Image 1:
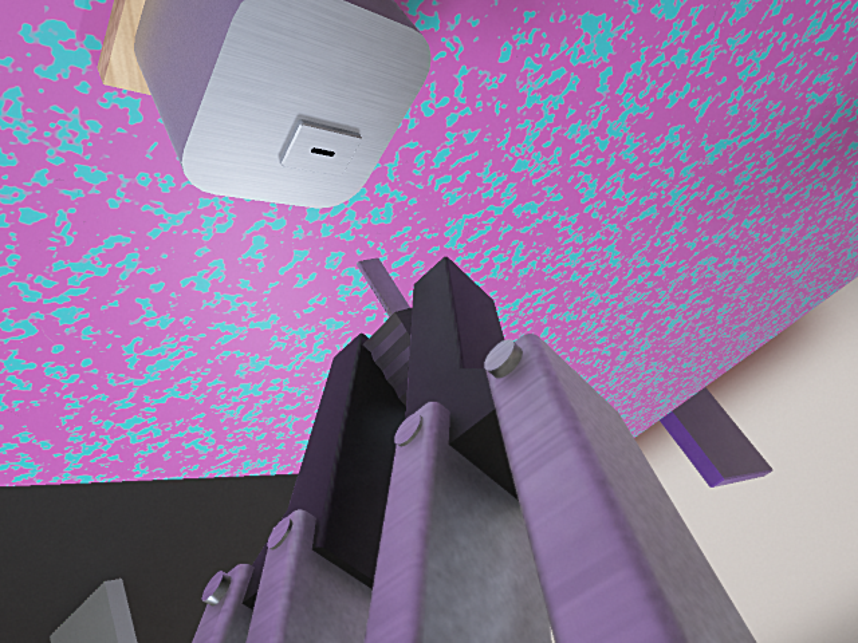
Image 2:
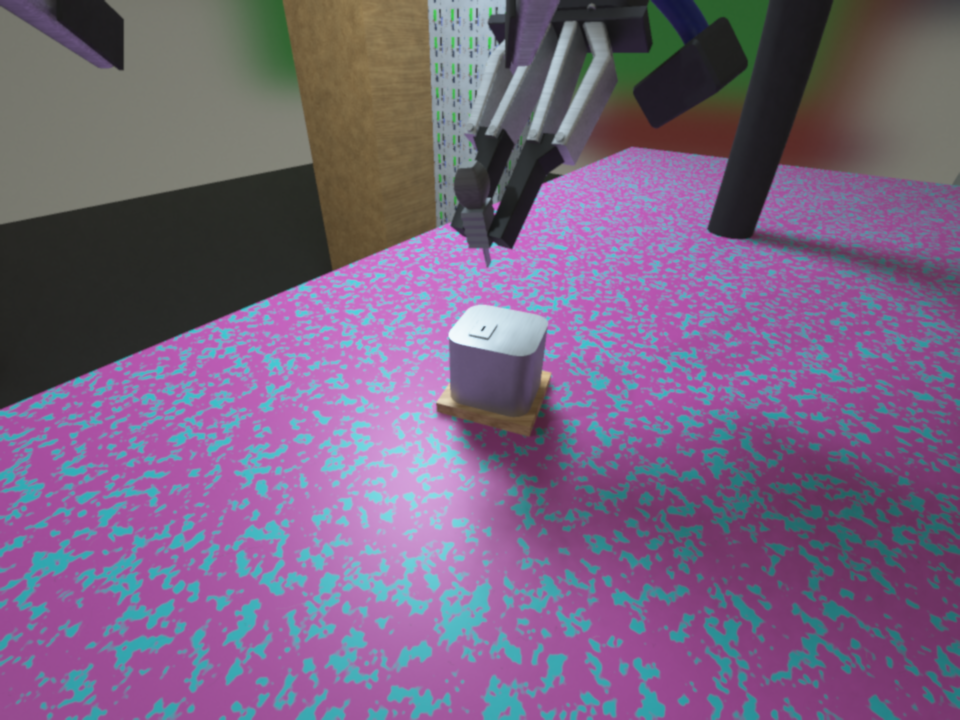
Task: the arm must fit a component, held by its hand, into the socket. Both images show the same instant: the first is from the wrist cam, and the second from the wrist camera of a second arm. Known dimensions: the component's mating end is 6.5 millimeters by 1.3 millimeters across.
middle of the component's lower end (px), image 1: (367, 260)
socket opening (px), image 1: (323, 152)
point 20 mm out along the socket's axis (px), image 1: (355, 206)
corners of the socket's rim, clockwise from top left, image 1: (312, 147), (335, 152), (333, 157), (309, 152)
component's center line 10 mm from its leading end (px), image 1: (391, 299)
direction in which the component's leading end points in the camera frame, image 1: [-0.53, -0.82, 0.22]
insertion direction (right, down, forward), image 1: [-0.45, -0.75, 0.47]
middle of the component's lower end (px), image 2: (488, 264)
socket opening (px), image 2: (483, 328)
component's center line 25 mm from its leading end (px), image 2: (480, 224)
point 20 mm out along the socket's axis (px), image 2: (484, 298)
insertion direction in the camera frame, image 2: [-0.02, 0.82, 0.57]
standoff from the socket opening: 38.6 mm
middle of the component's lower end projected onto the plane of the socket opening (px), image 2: (486, 323)
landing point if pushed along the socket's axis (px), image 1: (302, 147)
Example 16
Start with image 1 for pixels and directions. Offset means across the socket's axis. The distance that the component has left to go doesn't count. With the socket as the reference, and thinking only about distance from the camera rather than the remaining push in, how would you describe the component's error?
Closer to the camera than the target
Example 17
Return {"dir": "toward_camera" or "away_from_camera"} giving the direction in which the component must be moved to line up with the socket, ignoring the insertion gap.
{"dir": "away_from_camera"}
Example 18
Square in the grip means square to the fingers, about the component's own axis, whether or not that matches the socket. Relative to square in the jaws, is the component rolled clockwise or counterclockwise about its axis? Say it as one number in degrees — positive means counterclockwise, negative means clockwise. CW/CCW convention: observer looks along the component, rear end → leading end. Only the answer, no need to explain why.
18
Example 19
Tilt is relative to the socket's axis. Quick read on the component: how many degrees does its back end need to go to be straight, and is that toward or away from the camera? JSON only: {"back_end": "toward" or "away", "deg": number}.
{"back_end": "toward", "deg": 15}
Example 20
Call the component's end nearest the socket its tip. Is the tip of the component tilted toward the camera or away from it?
toward
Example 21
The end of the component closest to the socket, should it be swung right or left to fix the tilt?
It should be swung right.
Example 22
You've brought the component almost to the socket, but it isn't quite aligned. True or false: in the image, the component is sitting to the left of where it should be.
True
